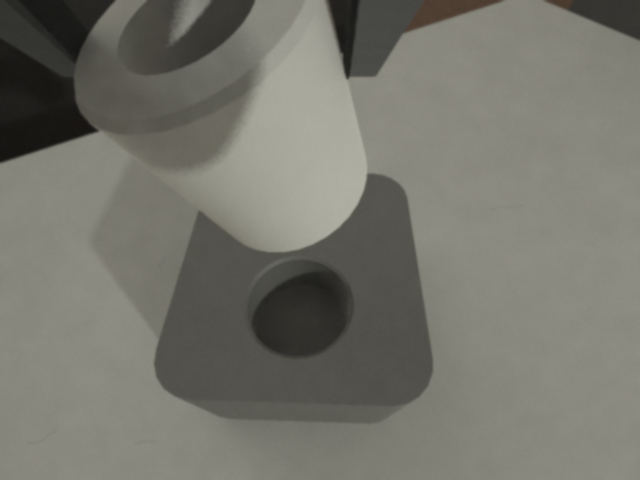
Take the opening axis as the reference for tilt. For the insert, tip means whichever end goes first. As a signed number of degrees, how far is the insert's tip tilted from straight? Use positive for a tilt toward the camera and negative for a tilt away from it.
-8°
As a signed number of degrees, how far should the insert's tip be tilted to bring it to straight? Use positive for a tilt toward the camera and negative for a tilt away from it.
+8°
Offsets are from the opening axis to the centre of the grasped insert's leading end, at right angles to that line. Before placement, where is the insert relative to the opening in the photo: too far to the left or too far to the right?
It's too far to the right.
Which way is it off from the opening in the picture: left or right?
Right
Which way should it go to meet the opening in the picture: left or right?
Left
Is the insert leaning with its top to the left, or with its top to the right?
Top to the left
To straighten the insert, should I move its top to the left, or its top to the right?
Top to the right
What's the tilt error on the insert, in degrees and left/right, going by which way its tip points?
17° right
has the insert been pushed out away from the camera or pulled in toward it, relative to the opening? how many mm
pushed out away from the camera, 5.4 mm
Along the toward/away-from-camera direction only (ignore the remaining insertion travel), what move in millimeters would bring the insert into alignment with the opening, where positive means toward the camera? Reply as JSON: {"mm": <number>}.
{"mm": 5.4}
